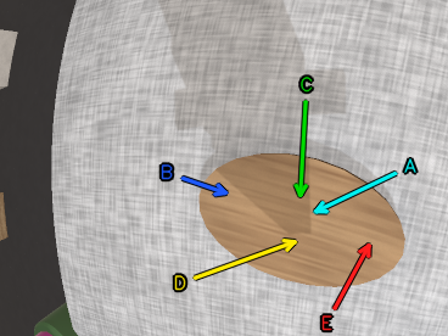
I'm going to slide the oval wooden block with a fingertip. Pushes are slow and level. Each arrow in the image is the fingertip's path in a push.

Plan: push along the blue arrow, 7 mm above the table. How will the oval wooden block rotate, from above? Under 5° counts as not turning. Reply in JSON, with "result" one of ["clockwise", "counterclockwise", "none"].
{"result": "none"}
